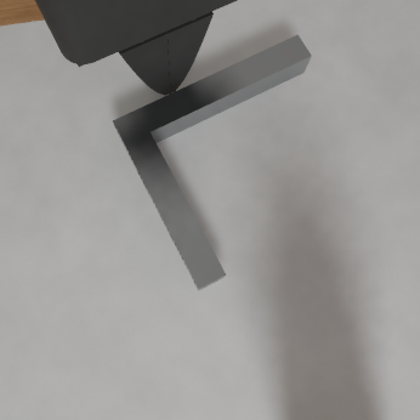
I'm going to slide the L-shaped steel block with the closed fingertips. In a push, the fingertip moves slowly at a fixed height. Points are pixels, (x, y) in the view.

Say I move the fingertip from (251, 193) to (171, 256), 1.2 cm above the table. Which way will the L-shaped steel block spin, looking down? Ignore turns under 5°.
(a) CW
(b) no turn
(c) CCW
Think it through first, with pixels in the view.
In the view, it goes mostly left.
The center of mass is at (197, 142).
The push's line passes below the center of mass.
Pushing left, below the center of mass, turns it clockwise.
Answer: a
